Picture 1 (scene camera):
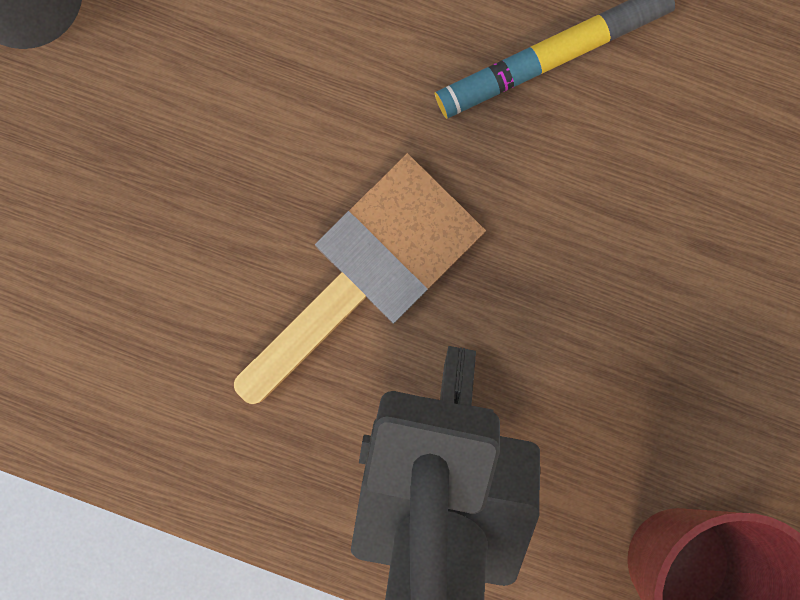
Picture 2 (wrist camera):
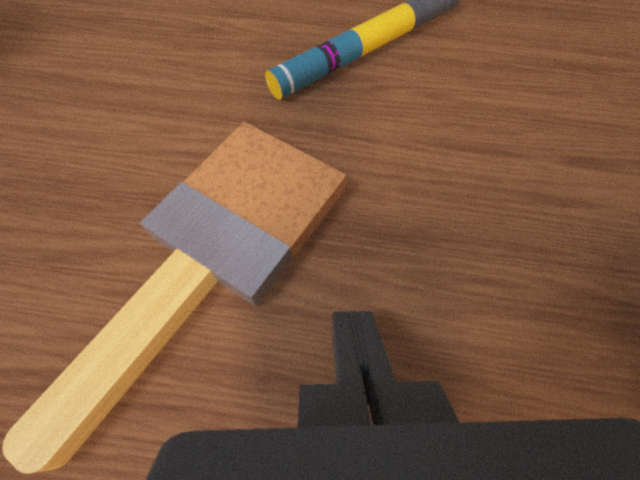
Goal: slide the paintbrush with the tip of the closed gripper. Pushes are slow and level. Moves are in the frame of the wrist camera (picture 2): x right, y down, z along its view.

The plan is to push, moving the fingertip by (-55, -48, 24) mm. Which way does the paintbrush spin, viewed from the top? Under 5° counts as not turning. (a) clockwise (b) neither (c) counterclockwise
c

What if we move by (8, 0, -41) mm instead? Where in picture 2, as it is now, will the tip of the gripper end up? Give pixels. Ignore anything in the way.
(395, 364)

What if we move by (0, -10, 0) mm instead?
(352, 303)

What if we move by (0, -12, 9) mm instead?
(350, 294)
